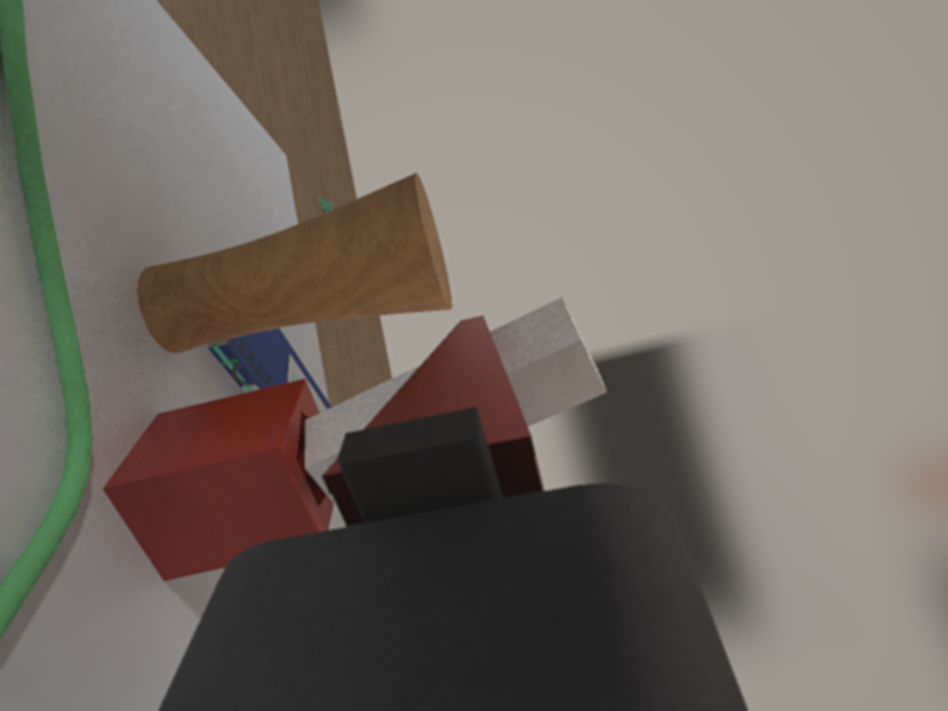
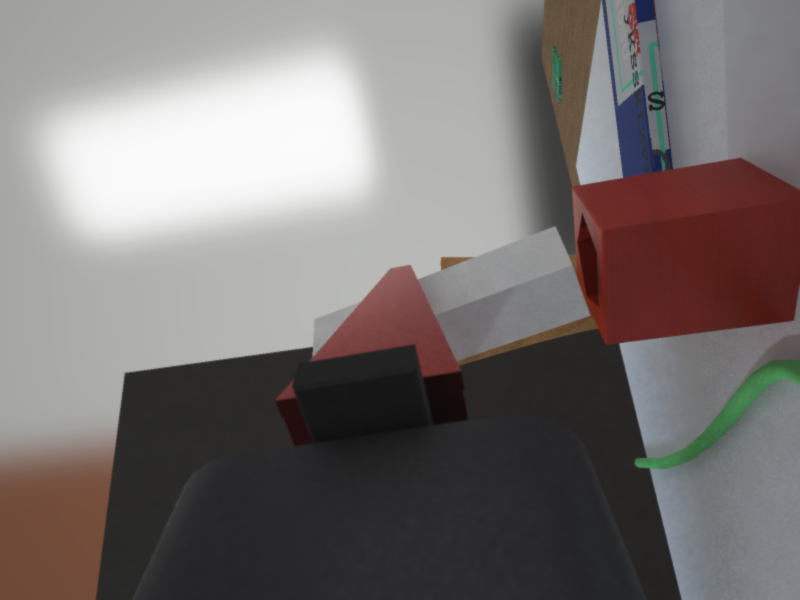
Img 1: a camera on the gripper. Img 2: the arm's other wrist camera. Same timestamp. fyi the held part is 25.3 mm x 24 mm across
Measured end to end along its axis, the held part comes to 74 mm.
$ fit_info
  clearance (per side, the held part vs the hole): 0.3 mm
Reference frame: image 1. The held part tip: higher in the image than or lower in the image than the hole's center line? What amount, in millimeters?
2.2 mm lower
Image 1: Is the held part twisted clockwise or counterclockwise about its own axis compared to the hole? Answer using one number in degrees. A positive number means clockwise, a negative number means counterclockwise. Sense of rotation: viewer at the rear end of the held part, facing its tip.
0.0
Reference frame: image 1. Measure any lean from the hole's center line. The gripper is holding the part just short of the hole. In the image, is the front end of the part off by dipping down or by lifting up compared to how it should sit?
down
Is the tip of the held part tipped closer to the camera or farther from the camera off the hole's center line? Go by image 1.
farther
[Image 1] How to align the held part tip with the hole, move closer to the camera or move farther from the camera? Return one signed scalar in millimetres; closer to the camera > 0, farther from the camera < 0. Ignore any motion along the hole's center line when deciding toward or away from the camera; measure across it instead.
-3.7
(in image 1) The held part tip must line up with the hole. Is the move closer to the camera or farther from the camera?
farther
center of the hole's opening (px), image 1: (315, 458)
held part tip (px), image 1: (329, 463)
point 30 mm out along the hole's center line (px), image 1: (421, 433)
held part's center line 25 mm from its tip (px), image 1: (411, 425)
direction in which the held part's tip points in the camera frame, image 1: [-0.89, 0.42, 0.18]
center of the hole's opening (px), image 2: (587, 262)
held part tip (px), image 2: (572, 272)
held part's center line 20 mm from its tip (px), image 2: (501, 297)
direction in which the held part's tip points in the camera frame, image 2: [0.90, -0.34, -0.25]
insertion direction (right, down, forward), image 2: [0.98, -0.14, -0.15]
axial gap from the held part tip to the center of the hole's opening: 5.0 mm
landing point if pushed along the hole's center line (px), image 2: (591, 269)
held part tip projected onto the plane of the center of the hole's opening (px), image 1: (312, 467)
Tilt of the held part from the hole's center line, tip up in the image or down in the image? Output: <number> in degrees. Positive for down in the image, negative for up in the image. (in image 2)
-12.1
